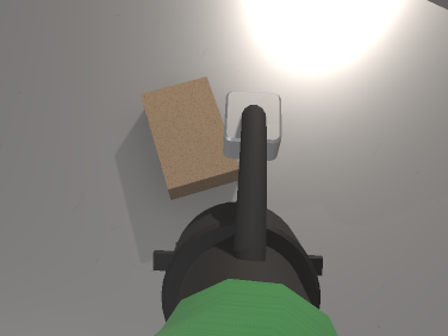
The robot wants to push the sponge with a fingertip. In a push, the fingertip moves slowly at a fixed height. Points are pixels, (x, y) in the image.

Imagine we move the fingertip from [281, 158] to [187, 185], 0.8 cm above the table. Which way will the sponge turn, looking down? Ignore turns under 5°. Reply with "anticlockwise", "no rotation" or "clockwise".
clockwise
